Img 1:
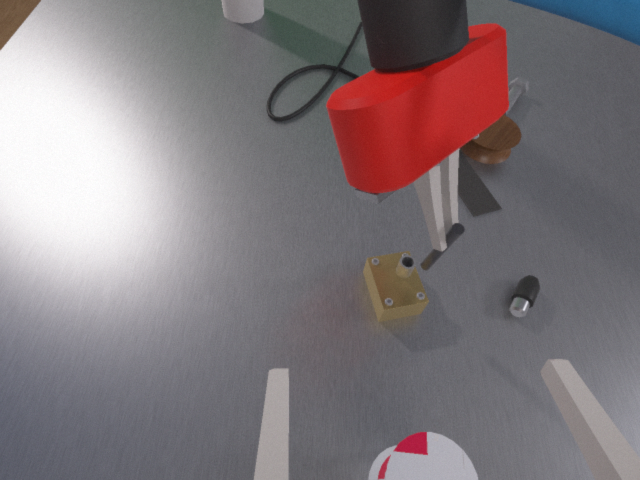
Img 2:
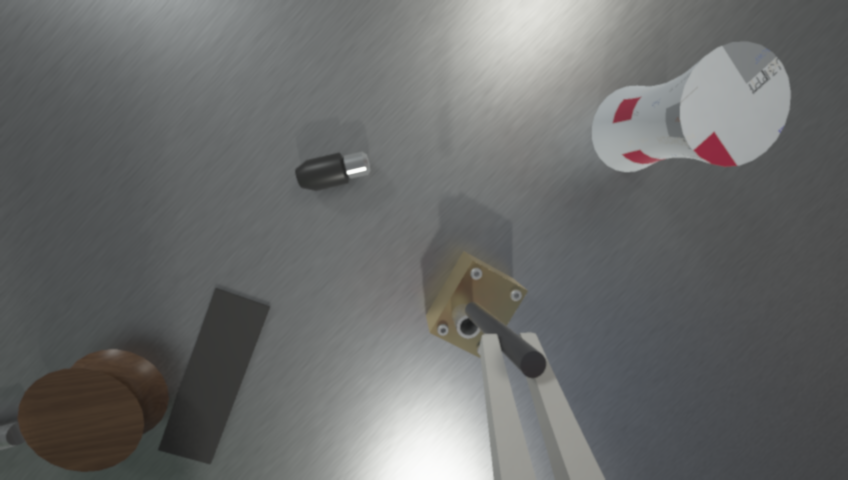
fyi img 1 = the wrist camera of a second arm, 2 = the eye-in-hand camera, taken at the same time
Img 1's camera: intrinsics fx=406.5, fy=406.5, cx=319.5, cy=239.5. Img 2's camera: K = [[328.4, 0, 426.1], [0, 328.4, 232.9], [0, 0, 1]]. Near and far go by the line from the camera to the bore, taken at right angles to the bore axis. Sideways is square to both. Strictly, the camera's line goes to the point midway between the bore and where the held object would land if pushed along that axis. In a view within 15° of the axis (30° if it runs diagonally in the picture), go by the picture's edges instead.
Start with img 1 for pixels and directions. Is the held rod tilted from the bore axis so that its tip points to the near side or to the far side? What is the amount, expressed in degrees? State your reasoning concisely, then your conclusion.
Tip at (425, 265)
50 mm back along its center line: (451, 236)
If it were straight, that would be at (446, 228)
The difference has a component of 5.6 px to the near side
At about 1.2 px/mm, that's 5.6 / 1.2 = 4.7 mm
Its tail end leans asin(4.7 / 50) = 5° that way, so its tip points to the far side
Answer: Far side, 5°

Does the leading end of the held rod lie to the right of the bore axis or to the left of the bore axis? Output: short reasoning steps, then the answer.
Tip at (425, 265), bore at (407, 261)
Gap along the axis ≈ 11.8 mm
Pushed straight in, it lands at (421, 272)
Its miss has a component of 17.3 px right
Scale that way ≈ 1.3 px/mm
Offset = 17.3 / 1.3 = 13.3 mm
Answer: Right

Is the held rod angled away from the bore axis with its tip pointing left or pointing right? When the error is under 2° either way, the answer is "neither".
Left

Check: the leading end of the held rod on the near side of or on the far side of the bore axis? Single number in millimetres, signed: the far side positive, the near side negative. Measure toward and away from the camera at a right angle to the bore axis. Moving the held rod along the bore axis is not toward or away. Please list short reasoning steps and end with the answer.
Img 1: tip at (425, 265), bore at (407, 261)
Img 2: tip at (473, 310), bore at (468, 326)
Let g be the gap along the axis, d the offset away from img 1's camera, and s the offset to the right in img 1
s ≈ 13.2 mm
In img 1 it looks 3.2 mm out along the axis: 0.55 g + 0.83 d - 0.03 s = 3.2
In img 2 it looks 5.2 mm across the axis (right is positive): -0.99 d + 0.13 s = 5.2
Solving: g = 11.8 mm, d = -3.5 mm
Answer: -3.5
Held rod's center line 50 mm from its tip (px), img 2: (516, 349)
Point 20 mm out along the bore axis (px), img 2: (478, 345)
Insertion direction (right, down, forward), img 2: [-0.09, -0.15, 0.98]
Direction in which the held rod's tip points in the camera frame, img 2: [-0.14, -0.02, 0.99]
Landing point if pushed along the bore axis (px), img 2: (467, 301)

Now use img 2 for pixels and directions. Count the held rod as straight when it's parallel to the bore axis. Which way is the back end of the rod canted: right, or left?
It's canted right.

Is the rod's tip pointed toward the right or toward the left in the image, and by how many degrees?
Toward the left, 6°

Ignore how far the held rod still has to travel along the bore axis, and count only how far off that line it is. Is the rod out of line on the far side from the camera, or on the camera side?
On the camera side, 12.4 mm.

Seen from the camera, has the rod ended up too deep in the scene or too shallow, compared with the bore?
Too shallow
